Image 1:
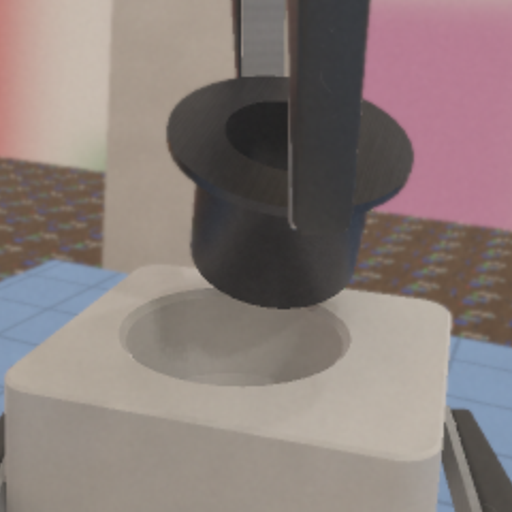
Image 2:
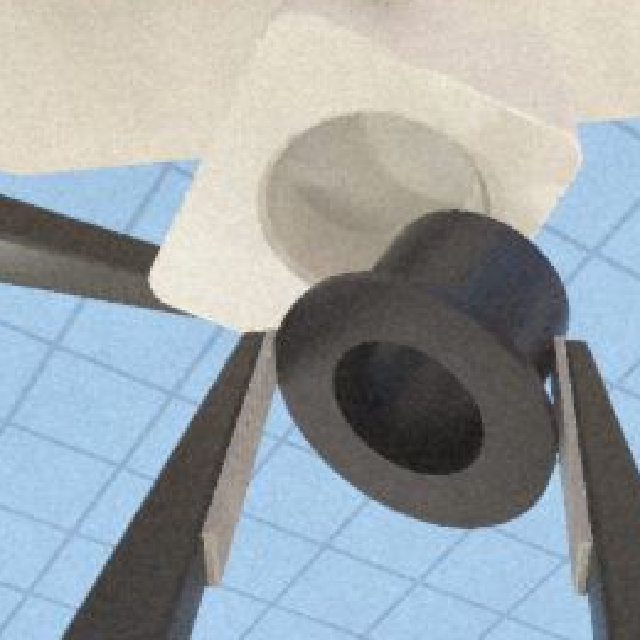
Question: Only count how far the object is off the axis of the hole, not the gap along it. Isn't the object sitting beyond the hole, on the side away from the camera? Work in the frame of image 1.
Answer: Yes
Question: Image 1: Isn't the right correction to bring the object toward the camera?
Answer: Yes
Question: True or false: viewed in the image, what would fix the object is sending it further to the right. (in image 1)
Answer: False
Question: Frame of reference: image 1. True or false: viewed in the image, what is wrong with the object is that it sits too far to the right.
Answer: True
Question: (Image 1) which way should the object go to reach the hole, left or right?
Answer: left
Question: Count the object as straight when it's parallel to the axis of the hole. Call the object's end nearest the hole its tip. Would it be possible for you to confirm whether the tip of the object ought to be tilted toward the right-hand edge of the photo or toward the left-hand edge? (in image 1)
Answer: It ought to be tilted toward the right-hand edge.
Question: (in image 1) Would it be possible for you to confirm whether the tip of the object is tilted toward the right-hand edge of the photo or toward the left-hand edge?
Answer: It is tilted toward the left-hand edge.
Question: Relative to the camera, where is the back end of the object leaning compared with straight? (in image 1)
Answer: Toward the camera
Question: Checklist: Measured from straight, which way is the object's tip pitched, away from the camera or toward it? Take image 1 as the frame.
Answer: The tip is pitched 21° away from the camera.
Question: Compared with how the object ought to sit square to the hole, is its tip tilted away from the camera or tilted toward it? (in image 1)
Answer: Away from the camera
